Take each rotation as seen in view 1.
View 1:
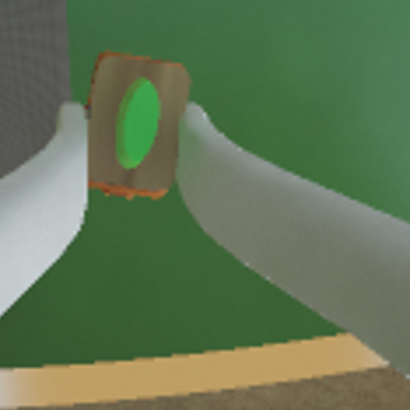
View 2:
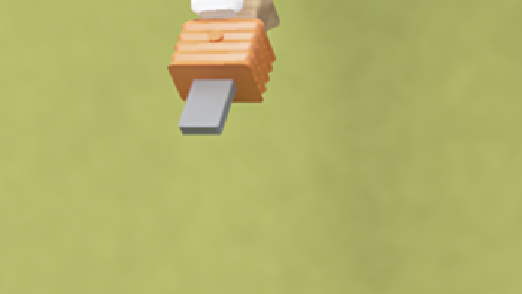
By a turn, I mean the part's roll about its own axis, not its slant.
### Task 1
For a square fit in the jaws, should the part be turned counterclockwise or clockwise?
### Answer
counterclockwise
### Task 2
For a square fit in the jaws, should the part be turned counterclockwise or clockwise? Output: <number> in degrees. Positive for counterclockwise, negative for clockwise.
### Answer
10
